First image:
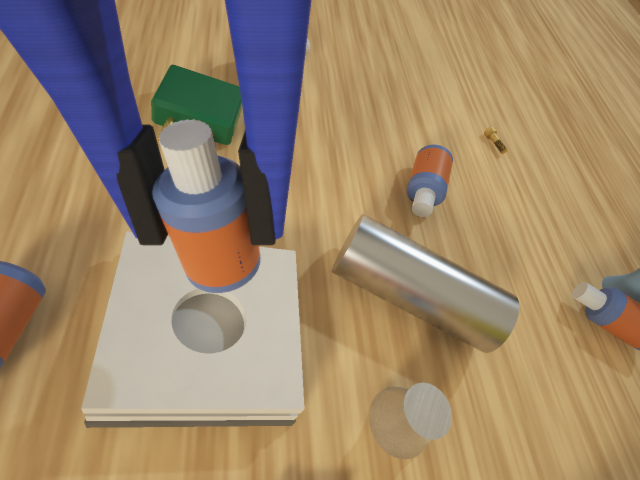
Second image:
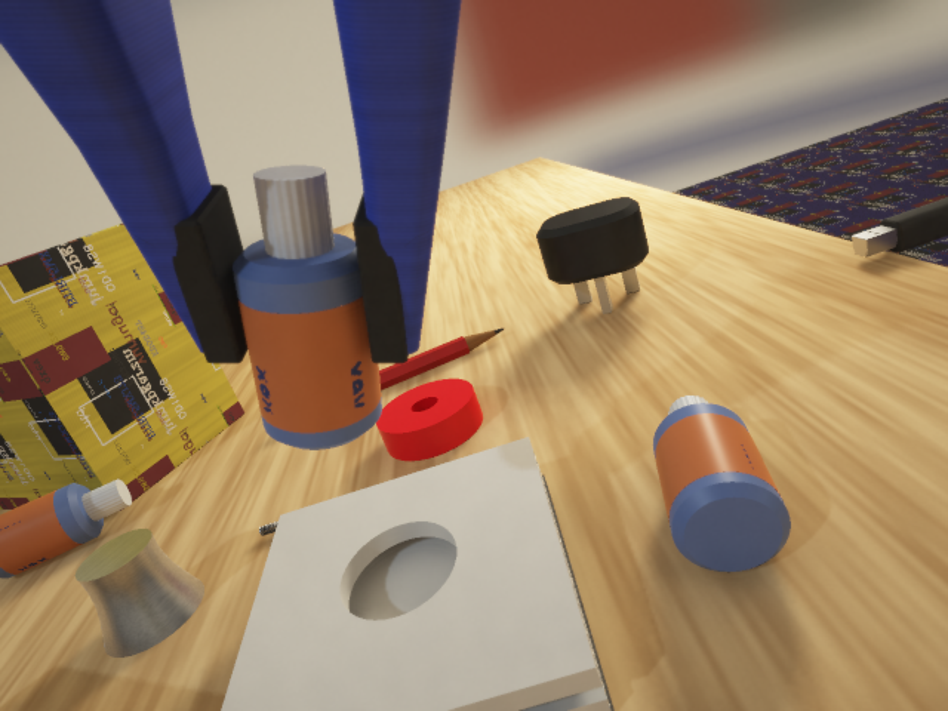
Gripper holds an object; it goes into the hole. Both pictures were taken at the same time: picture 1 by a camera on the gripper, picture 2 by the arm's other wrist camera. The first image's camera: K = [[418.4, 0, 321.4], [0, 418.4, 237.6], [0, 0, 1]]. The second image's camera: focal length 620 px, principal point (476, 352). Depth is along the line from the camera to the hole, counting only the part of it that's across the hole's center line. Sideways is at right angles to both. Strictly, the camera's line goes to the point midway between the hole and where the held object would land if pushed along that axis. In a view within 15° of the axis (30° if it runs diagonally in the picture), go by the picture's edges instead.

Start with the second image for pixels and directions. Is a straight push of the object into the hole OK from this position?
Not yet. Swing the object's rear end 15° to the left and 9° away from the viewer, pivoting on its leading end. Move the object 2 mm toward the viewer. Then slide it straight in.
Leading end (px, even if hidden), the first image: (224, 265)
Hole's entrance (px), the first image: (209, 318)
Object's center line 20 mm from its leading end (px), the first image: (210, 219)
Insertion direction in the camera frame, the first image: [-0.30, 0.60, 0.74]
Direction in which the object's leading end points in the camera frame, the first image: [0.00, 0.65, 0.76]
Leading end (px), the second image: (324, 421)
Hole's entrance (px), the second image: (398, 566)
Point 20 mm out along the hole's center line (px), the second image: (362, 495)
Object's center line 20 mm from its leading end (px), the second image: (311, 325)
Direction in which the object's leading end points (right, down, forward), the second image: [0.00, 0.88, 0.47]
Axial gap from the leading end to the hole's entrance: 37 mm
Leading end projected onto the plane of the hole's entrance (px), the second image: (396, 561)
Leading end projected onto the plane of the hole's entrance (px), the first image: (210, 322)
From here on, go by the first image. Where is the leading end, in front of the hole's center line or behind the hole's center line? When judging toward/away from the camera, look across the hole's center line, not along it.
In front
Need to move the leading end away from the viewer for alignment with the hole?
Yes
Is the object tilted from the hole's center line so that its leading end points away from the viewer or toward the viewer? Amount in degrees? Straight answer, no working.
1° toward
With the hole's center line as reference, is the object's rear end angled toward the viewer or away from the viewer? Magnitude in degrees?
1° away
